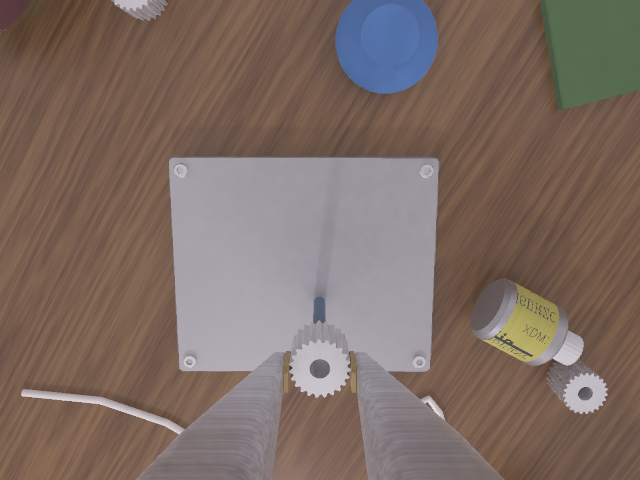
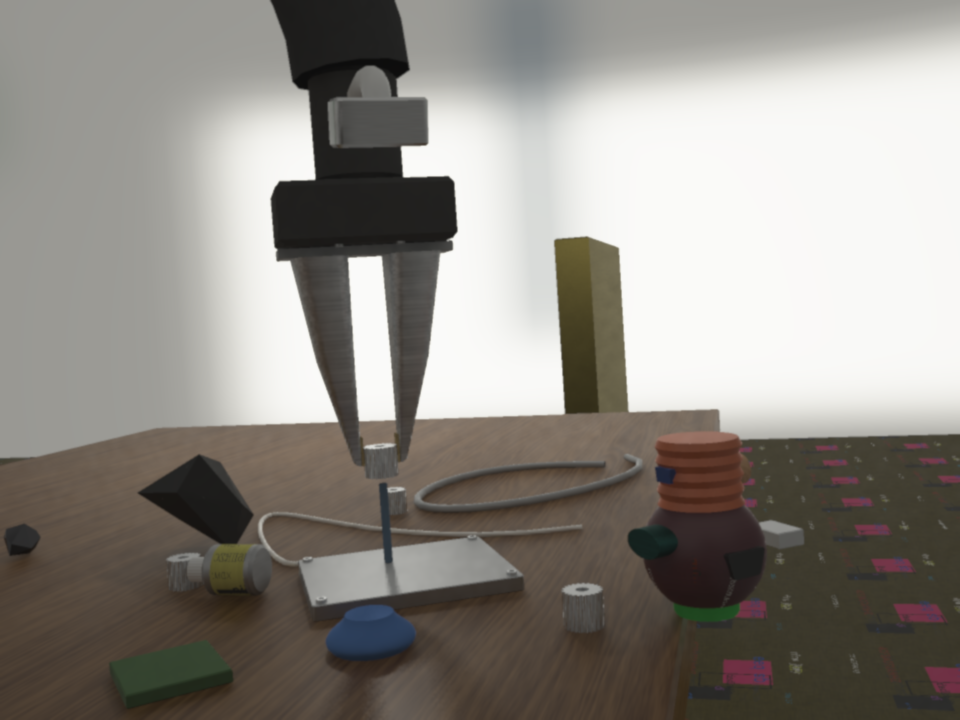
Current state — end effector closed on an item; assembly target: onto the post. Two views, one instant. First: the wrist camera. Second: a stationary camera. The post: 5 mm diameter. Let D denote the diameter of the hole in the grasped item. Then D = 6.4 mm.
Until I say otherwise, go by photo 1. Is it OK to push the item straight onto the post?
Yes. It's lined up and straight, so guide it straight on.
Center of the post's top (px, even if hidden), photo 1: [319, 342]
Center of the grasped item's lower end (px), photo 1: [319, 347]
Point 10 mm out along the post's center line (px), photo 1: [319, 353]
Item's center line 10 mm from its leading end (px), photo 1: [319, 359]
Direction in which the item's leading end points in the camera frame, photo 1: [0.00, -0.19, 0.98]
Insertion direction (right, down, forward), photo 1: [0.00, -0.19, 0.98]
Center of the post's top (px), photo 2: [382, 483]
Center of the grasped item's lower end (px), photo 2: [381, 476]
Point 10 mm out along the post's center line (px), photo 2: [381, 466]
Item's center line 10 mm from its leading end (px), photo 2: [380, 458]
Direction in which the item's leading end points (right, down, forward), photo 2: [0.07, 1.00, 0.06]
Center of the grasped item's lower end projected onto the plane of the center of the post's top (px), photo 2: [382, 483]
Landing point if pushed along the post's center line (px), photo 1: [319, 342]
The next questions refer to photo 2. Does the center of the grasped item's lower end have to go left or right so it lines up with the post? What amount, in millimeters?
0.2 mm right
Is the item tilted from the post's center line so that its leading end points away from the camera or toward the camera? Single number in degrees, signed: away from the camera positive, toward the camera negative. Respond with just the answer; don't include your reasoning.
0
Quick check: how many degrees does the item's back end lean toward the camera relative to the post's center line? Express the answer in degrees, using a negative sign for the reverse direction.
0
